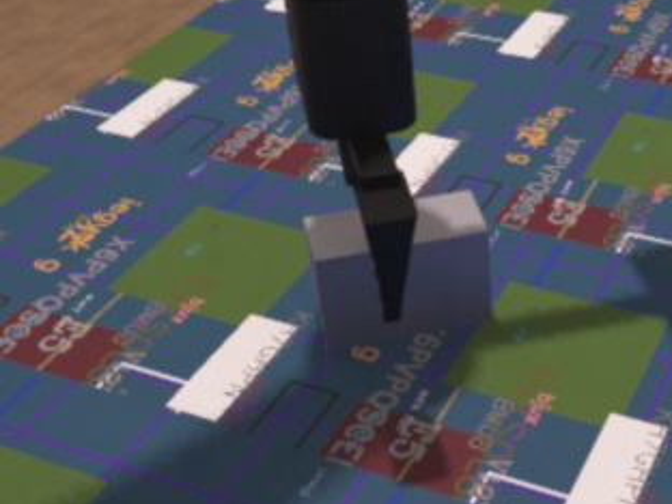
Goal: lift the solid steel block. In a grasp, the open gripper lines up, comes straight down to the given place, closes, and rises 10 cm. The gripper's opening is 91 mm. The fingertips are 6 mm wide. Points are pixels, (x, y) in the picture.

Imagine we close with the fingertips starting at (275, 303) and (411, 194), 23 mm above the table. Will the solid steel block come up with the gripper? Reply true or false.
false
